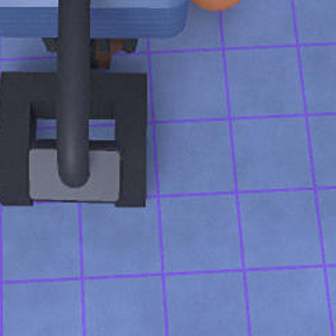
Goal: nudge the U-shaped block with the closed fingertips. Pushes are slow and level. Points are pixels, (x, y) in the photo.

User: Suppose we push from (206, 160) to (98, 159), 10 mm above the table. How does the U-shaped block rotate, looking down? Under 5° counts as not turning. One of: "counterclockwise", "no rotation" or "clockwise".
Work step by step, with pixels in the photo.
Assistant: In the photo, it goes mostly left.
The center of mass is at (74, 129).
The push's line passes below the center of mass.
Pushing left, below the center of mass, turns it clockwise.
Answer: clockwise
